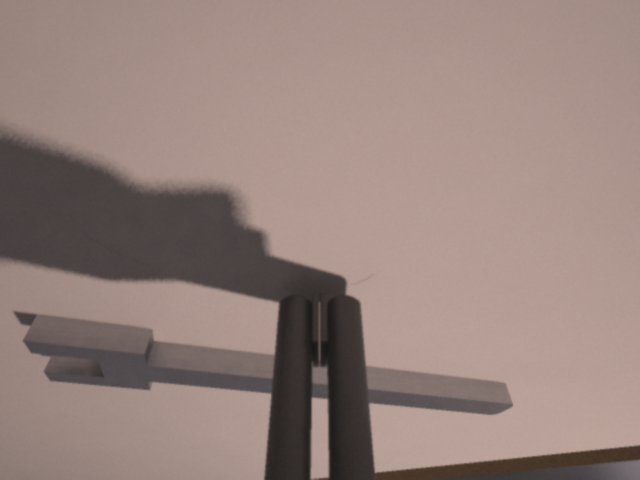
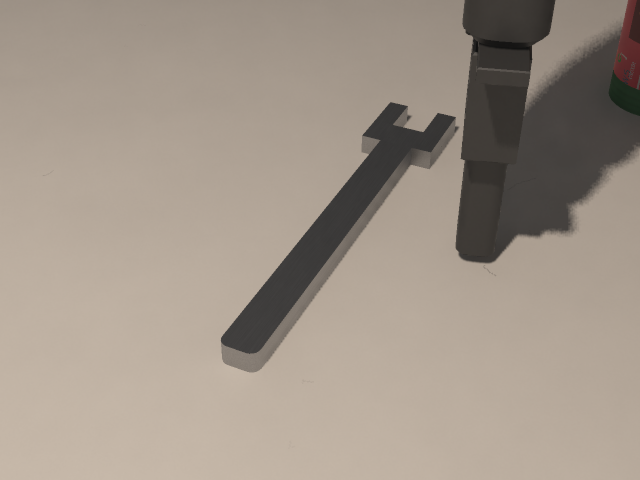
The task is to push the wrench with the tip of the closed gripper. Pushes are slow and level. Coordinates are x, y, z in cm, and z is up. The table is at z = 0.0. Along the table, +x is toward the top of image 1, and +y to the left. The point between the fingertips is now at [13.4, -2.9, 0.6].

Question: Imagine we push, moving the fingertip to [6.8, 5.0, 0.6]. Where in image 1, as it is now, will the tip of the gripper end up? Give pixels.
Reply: [143, 385]

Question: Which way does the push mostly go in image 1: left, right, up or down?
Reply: left

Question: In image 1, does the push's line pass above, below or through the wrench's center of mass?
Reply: Above it

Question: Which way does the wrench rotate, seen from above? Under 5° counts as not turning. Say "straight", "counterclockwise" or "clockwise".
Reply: counterclockwise
